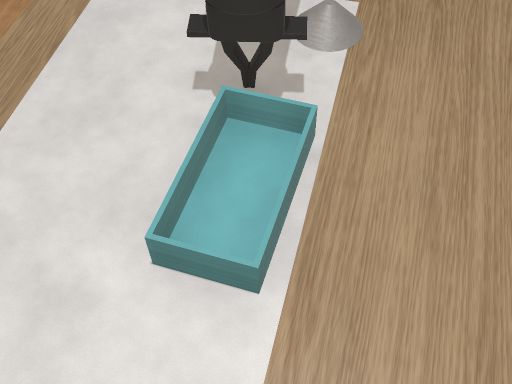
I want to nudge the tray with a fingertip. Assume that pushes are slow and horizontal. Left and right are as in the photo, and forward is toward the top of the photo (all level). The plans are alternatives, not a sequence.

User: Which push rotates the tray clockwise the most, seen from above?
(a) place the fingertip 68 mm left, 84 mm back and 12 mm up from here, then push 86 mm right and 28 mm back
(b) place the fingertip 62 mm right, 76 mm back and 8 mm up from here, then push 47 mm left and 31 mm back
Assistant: (a)

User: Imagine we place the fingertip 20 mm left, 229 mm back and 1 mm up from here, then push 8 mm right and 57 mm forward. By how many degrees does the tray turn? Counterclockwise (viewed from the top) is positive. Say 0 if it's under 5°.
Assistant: 0

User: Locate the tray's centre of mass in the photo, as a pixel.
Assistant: (239, 185)

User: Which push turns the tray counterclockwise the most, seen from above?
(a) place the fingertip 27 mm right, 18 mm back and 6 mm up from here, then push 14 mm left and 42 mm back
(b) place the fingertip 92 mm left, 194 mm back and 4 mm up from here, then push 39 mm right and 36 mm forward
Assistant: (b)

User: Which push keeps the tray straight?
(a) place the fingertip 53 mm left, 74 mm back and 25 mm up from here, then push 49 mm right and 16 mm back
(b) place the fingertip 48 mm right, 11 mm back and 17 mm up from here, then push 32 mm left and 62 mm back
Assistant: (b)

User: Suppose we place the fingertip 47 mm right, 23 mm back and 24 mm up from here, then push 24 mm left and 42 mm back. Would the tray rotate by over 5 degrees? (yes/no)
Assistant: no
